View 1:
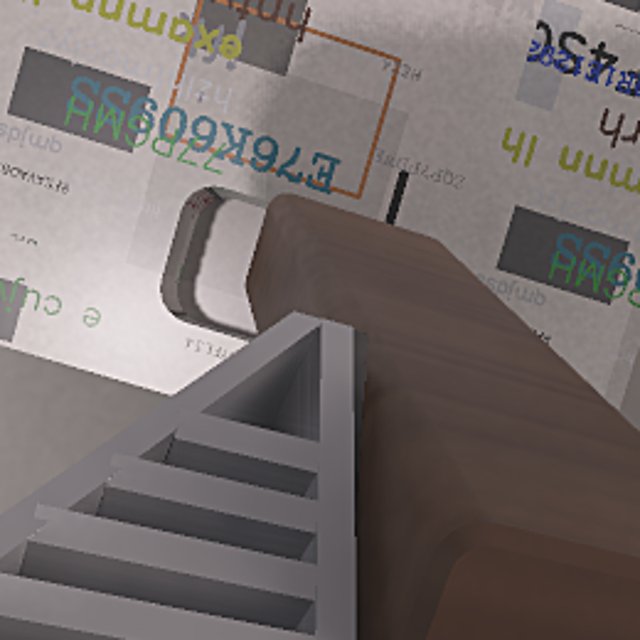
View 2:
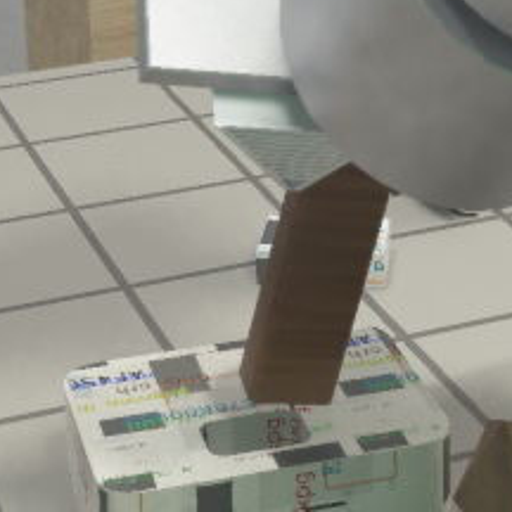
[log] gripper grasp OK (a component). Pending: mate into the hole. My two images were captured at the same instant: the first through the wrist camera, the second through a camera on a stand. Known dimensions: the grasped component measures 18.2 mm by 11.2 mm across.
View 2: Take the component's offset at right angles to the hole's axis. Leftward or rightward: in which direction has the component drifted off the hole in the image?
Rightward
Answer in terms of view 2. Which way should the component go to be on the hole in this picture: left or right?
left
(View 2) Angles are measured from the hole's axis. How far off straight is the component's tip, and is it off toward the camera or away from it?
8°, away from the camera
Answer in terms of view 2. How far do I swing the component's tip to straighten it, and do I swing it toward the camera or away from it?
8°, toward the camera
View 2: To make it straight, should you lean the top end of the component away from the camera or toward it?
away
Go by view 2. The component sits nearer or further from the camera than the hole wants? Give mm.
Further, 4.3 mm.
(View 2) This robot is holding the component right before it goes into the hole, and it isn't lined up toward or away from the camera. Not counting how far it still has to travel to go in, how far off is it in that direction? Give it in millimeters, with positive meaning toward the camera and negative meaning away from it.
-4.3 mm
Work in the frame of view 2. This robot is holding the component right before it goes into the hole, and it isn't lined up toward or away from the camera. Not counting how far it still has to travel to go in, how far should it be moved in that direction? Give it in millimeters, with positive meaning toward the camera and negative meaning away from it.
+4.3 mm
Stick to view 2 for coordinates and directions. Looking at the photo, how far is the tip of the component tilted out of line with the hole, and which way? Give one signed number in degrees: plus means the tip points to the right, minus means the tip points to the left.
-14°
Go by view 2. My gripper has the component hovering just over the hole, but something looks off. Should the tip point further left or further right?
Further right.
